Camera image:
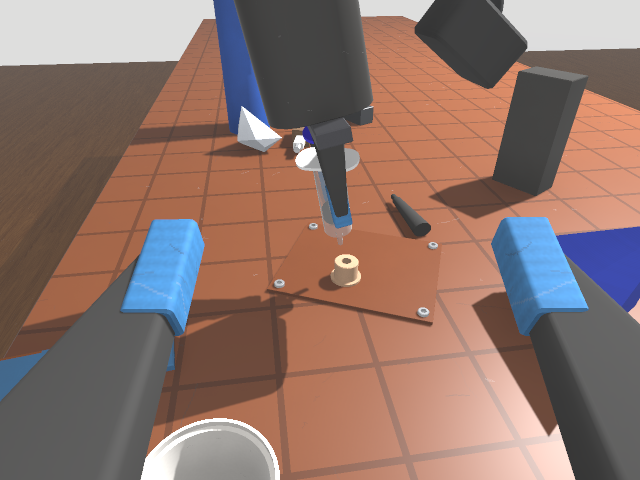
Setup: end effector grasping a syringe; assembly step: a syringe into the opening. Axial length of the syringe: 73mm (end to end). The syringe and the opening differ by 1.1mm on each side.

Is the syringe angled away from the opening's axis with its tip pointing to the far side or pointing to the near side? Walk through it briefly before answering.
If it were straight, the syringe would be seen about 56° from end-on
It's seen about 44° from end-on
Its top leans 56 - 44 = 12° to the near side, so its tip points to the far side
=> Far side
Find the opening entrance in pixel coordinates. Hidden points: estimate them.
(346, 260)
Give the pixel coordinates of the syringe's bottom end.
(340, 243)
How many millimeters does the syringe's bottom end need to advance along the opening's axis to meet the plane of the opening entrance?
11.7 mm
